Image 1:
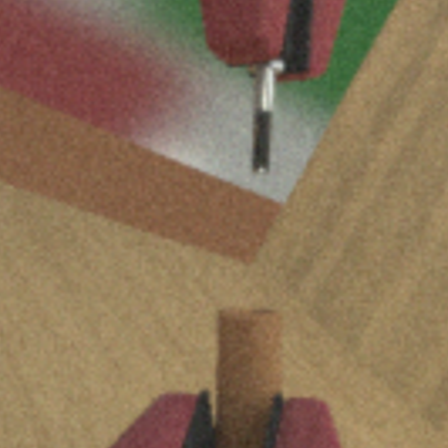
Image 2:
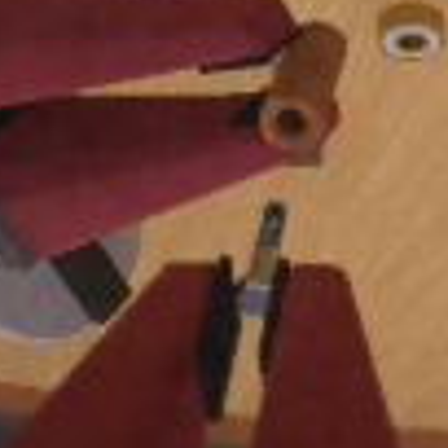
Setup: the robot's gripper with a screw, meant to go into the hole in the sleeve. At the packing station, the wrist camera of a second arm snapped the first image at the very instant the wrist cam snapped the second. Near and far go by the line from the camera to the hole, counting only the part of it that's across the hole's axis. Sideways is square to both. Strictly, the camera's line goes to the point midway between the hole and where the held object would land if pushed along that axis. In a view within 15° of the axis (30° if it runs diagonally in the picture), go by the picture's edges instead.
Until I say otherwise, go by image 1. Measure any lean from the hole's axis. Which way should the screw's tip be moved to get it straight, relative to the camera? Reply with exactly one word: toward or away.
away

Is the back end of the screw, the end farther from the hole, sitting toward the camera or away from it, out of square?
Away from it

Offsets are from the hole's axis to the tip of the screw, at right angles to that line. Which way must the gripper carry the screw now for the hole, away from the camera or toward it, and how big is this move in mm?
Toward the camera, 2 mm.

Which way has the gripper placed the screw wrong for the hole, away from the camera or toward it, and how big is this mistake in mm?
Away from the camera, 2 mm.

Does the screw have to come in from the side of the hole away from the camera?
Yes

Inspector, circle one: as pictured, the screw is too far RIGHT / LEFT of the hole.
Right
